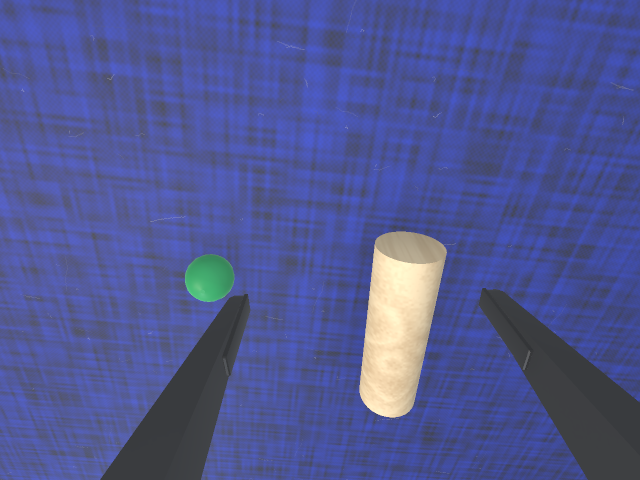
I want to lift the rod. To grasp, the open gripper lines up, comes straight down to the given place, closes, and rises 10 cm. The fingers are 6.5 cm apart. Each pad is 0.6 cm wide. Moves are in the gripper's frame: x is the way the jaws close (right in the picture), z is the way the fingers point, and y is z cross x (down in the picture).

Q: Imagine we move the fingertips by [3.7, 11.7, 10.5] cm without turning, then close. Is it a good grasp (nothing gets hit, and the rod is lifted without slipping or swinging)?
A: Yes

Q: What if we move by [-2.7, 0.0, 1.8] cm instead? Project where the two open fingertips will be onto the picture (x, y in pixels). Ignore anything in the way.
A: [179, 271] and [374, 266]

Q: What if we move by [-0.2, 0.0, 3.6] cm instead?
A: [263, 244] and [434, 239]

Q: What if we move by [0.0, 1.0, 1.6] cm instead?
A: [262, 297] and [454, 293]
